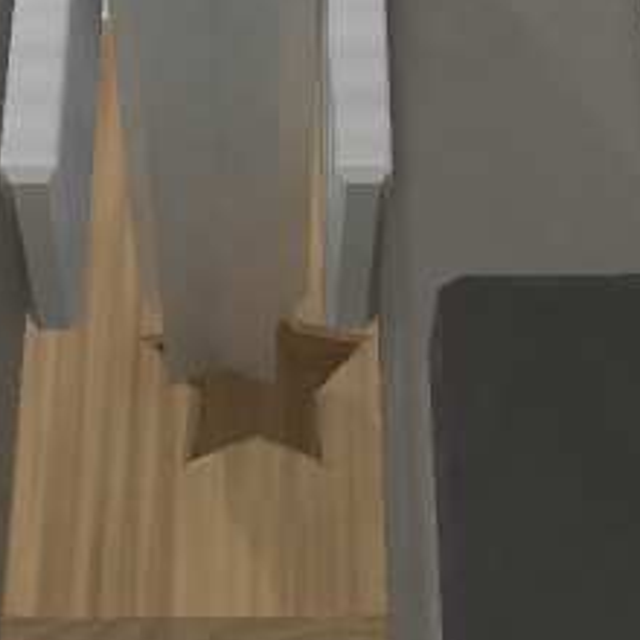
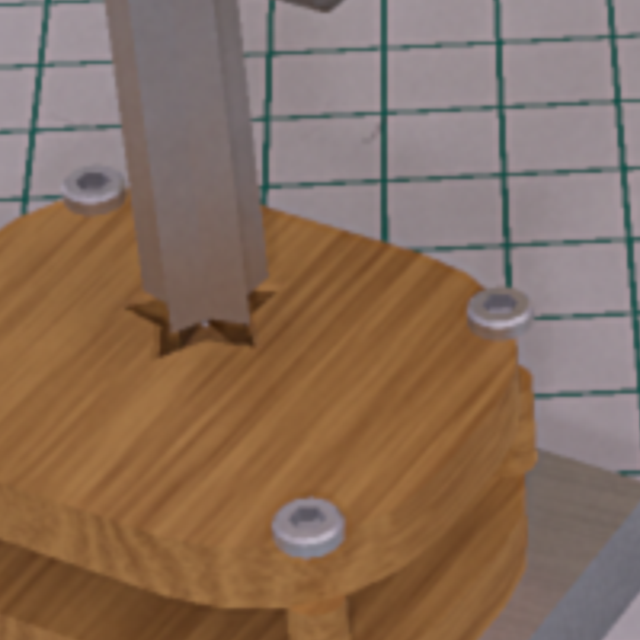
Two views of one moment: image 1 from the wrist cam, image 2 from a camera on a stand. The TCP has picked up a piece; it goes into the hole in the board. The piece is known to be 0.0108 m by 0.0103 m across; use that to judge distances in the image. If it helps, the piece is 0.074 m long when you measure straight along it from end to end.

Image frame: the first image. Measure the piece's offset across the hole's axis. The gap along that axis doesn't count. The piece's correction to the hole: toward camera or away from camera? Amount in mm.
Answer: Toward camera, 2.1 mm.
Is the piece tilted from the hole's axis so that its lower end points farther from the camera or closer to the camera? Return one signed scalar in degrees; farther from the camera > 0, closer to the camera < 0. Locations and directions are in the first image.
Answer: -0.7
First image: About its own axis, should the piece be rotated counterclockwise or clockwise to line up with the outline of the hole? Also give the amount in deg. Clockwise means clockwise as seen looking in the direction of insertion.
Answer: 0.1° clockwise
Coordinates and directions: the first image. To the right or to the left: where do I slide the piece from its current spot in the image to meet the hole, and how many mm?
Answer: To the right, 2.2 mm
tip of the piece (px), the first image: [223, 322]
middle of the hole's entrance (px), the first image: [257, 373]
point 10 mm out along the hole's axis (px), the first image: [258, 304]
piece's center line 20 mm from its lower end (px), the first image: [217, 162]
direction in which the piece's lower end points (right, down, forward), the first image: [-0.03, 0.60, 0.80]
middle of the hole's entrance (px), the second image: [202, 309]
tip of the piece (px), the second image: [207, 299]
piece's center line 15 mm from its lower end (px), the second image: [190, 157]
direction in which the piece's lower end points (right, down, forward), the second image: [0.03, 0.76, 0.65]
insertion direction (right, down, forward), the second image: [0.03, 0.77, 0.64]
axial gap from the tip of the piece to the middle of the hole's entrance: 3.2 mm
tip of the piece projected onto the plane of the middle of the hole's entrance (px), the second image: [211, 329]
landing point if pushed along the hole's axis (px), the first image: [223, 343]
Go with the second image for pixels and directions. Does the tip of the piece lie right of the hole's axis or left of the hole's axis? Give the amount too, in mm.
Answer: 0.6 mm right
